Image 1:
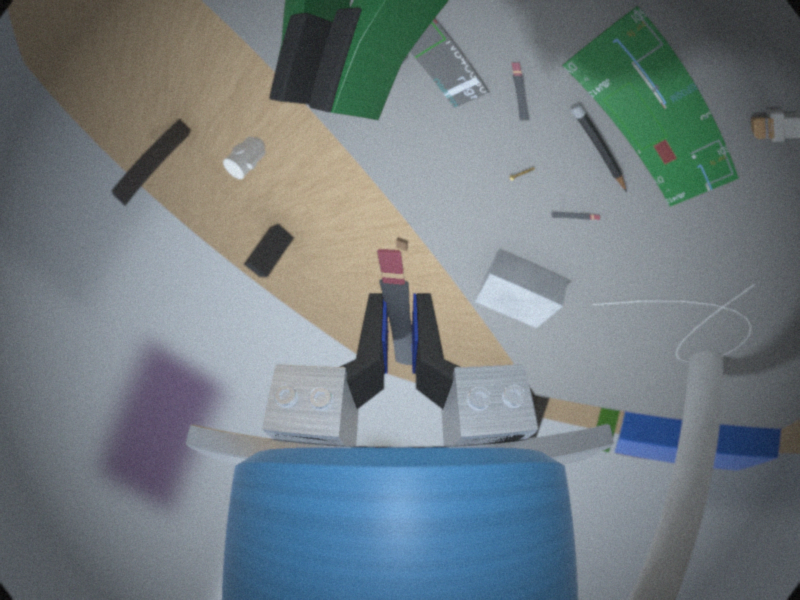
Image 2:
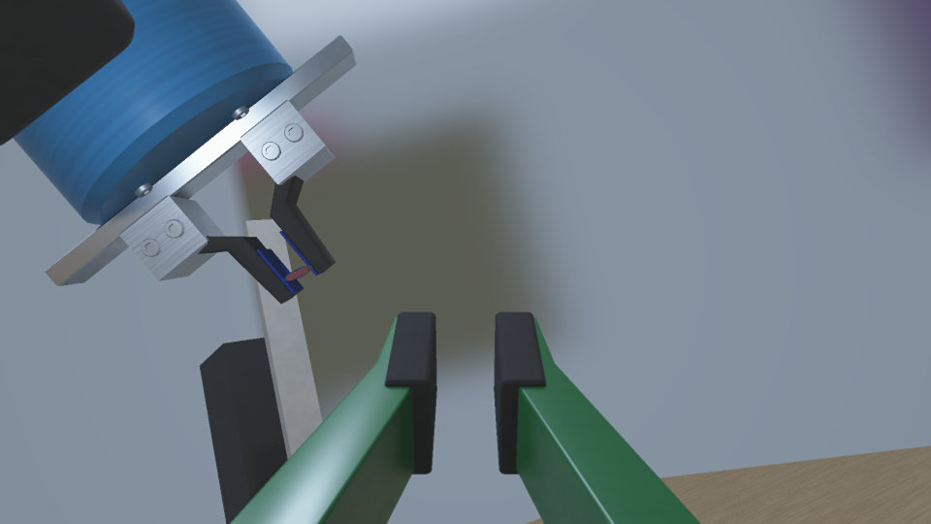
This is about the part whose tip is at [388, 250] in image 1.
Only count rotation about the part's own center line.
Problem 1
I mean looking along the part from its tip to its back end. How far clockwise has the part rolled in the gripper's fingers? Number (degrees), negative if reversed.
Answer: +14
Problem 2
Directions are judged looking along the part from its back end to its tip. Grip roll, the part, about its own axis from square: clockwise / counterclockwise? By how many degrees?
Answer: Counterclockwise, 14°
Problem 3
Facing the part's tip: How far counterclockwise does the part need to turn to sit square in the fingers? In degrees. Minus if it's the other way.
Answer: +14
